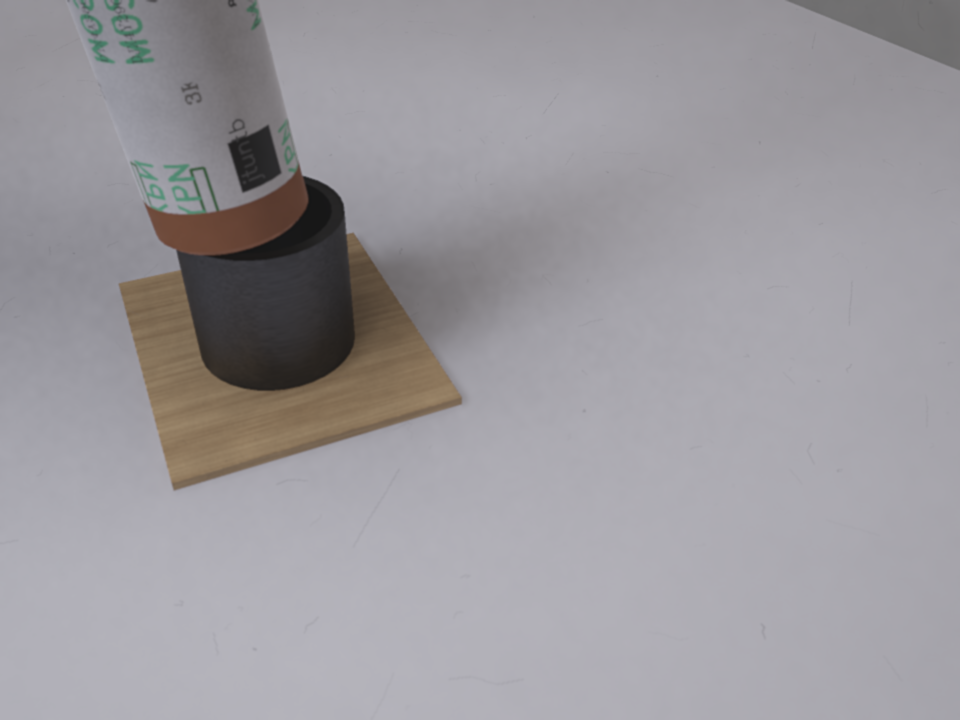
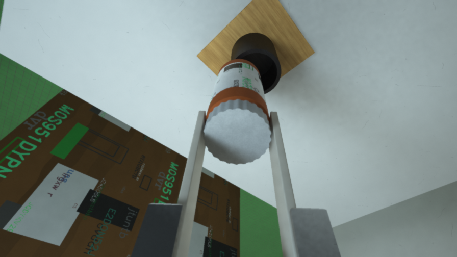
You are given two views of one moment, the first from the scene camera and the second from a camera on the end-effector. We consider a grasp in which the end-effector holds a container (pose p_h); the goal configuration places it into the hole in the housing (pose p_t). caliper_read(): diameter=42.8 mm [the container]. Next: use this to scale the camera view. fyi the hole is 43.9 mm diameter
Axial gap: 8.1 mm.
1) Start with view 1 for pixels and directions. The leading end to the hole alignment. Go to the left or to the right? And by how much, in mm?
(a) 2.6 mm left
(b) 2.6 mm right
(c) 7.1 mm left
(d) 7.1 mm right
d
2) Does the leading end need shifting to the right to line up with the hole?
yes
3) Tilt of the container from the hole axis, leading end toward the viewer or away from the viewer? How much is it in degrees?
toward, 4.2 deg
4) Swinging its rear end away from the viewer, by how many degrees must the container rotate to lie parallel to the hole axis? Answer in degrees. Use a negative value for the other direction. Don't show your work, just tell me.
-4.2
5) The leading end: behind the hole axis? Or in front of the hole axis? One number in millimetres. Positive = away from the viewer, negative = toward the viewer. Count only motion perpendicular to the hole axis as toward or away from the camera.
-15.3
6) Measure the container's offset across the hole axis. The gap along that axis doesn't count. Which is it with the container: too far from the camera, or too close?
Too close to the camera, 15.3 mm.
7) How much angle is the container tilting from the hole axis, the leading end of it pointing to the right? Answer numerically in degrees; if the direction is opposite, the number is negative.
6.7
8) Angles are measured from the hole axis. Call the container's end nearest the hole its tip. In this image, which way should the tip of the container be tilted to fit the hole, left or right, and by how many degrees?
Left, 6.7 degrees
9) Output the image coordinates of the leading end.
(234, 218)
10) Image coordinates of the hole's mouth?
(258, 213)
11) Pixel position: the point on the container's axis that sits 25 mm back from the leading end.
(208, 135)
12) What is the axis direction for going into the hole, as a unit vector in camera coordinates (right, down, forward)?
[-0.03, 0.76, 0.65]
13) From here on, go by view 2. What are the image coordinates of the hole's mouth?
(255, 74)
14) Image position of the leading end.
(238, 80)
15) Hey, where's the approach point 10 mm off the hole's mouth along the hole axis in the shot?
(255, 78)
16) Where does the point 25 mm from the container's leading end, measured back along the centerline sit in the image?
(238, 89)
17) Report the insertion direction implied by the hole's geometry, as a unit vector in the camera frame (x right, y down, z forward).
[0.04, -0.64, 0.77]
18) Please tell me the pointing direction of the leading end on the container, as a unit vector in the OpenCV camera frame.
[0.05, -0.53, 0.85]
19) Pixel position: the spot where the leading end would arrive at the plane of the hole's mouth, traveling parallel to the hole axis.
(238, 76)
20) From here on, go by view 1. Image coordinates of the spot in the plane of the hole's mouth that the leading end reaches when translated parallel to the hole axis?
(238, 243)
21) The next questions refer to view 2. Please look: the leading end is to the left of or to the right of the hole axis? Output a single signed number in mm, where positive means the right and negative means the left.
-16.8
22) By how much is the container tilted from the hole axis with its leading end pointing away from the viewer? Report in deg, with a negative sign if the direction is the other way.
7.9
